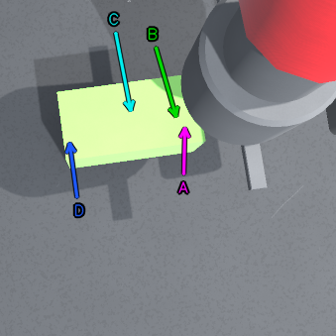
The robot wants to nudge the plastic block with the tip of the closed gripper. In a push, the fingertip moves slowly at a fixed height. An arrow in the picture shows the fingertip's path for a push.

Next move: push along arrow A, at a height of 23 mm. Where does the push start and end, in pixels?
From [183, 173] to [184, 128]

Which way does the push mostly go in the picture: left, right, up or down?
up

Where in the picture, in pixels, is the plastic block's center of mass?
[128, 123]

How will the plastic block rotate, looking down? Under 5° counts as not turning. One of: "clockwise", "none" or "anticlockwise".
anticlockwise
